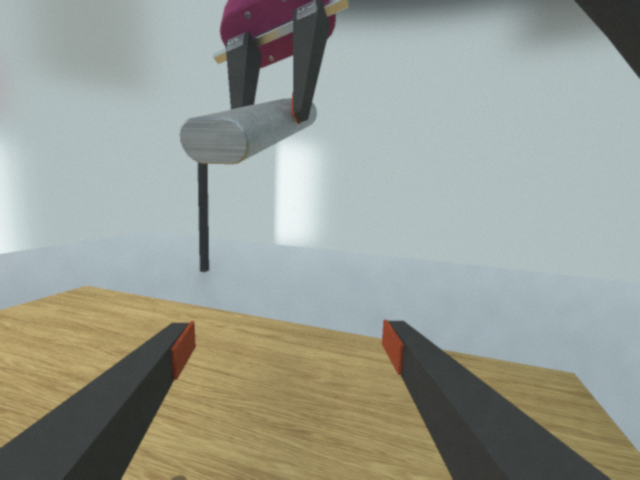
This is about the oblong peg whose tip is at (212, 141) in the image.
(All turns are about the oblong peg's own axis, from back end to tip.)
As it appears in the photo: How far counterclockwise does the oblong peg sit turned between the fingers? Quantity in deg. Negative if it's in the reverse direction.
-16
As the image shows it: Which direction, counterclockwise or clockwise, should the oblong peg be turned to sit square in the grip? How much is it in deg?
16° counterclockwise
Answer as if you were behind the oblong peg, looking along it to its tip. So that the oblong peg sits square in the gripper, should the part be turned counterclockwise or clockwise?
clockwise
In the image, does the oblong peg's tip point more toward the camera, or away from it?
toward
